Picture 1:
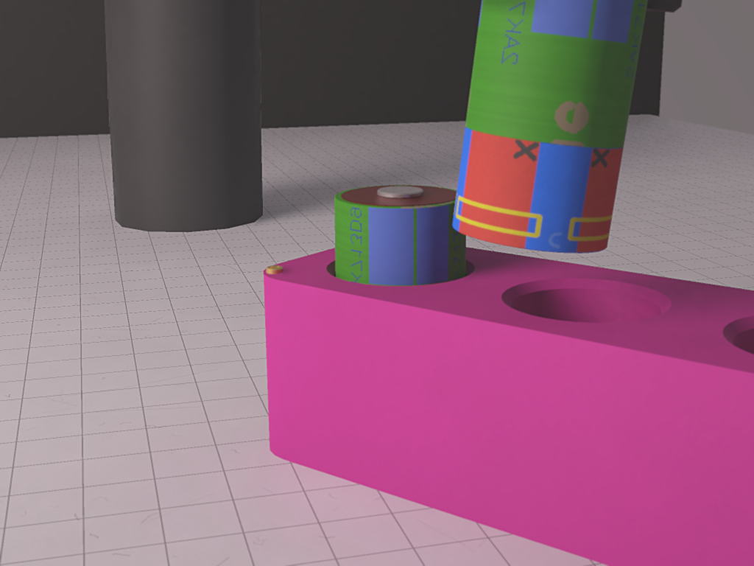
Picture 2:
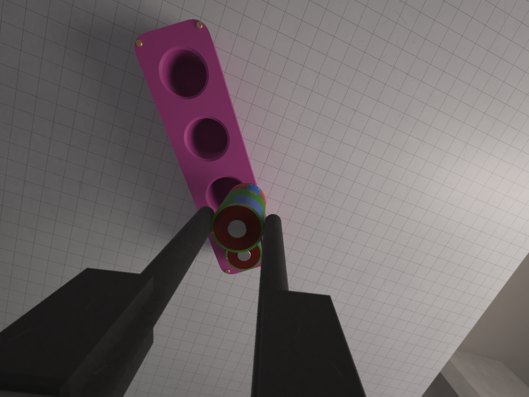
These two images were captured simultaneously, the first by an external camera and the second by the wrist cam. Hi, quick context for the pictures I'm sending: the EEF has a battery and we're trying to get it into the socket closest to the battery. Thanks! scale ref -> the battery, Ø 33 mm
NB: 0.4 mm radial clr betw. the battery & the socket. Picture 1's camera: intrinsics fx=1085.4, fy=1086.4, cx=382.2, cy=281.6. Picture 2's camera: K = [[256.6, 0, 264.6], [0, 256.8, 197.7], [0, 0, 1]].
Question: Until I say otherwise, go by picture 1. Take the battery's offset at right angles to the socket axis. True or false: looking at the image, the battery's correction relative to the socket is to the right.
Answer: True

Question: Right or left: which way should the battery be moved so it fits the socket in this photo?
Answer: right

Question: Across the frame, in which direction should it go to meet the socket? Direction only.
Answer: right

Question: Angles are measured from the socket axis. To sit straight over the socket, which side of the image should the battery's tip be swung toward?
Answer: Right

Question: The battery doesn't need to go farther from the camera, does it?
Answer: Yes, it does.

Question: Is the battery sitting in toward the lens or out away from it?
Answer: in

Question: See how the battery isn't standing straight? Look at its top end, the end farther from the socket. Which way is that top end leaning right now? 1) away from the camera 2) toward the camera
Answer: 1
